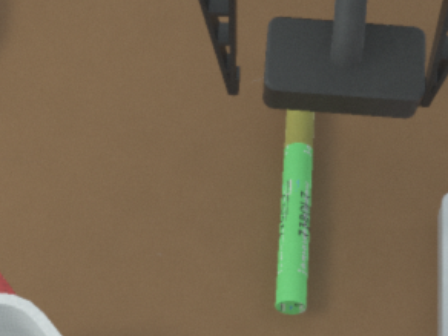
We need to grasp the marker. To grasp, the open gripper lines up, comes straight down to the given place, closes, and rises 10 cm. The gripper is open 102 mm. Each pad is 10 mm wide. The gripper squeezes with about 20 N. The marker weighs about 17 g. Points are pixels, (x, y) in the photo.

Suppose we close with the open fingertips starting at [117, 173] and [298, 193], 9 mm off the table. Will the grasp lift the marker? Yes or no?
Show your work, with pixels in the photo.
Way in: a finger hits the marker at [298, 193].
Answer: No
